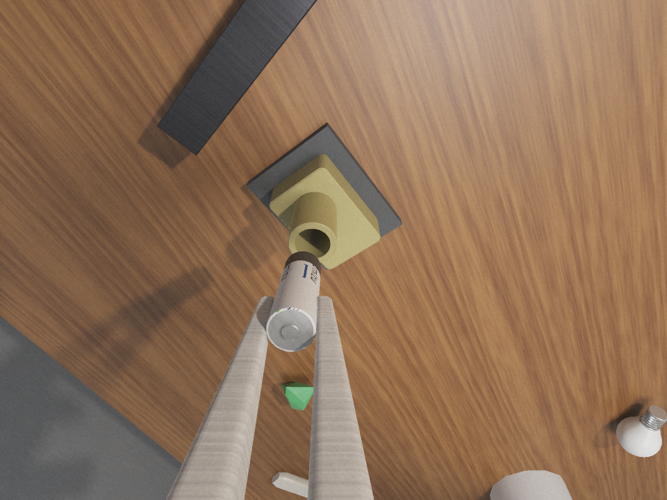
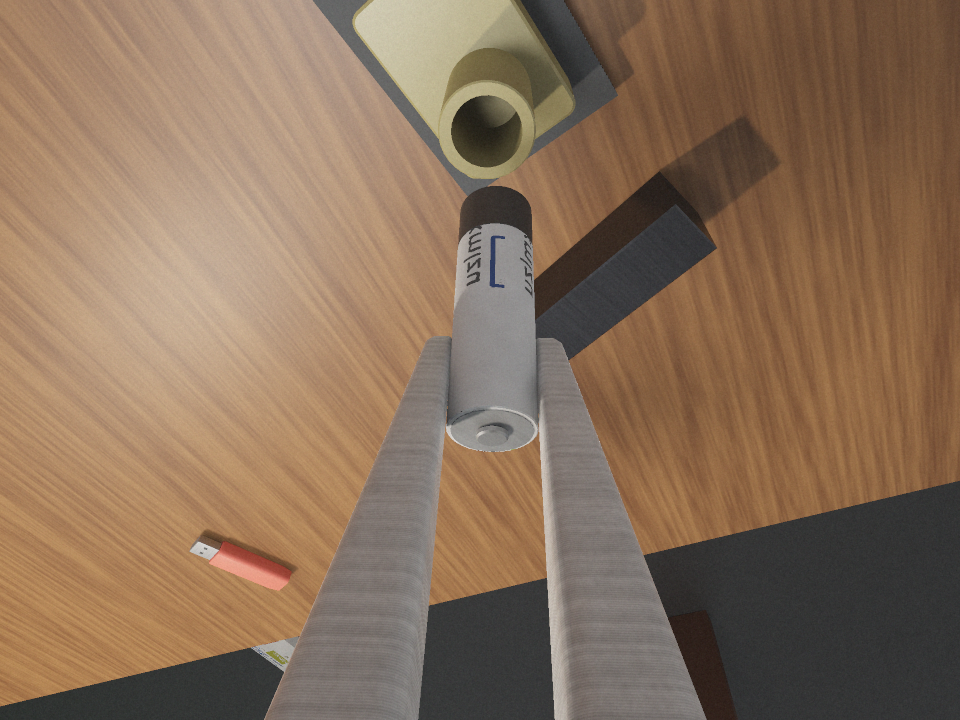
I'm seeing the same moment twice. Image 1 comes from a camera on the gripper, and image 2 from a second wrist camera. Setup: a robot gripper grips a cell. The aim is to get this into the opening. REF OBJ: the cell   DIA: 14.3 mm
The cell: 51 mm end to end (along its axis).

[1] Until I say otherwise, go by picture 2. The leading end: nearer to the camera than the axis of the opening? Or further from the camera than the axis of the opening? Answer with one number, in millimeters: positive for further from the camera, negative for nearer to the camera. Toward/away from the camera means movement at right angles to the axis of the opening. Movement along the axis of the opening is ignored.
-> 7
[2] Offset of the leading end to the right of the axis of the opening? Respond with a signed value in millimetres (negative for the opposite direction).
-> 3
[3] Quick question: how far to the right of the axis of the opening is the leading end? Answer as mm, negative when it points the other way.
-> 3
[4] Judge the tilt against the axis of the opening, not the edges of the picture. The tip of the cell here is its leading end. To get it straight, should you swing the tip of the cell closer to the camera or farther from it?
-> farther
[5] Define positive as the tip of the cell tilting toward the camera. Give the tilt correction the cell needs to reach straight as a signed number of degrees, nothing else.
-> -15.6
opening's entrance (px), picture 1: (312, 244)
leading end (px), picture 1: (303, 268)
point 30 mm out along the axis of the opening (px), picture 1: (309, 285)
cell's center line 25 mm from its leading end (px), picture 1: (297, 294)
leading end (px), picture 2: (495, 213)
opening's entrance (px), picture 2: (486, 132)
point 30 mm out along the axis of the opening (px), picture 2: (483, 186)
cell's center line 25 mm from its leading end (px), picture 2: (494, 308)
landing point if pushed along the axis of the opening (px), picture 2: (496, 161)
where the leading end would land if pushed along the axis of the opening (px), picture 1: (306, 231)
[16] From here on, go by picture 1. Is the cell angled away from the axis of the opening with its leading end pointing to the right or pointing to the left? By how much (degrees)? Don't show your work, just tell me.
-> 1.7° right
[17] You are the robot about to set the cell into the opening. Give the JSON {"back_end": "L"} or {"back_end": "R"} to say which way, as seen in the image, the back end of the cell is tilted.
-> {"back_end": "L"}
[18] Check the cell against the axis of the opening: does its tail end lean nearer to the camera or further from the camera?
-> nearer
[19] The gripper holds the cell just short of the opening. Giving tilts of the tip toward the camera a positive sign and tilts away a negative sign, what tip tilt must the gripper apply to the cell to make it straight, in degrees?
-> +15.6°
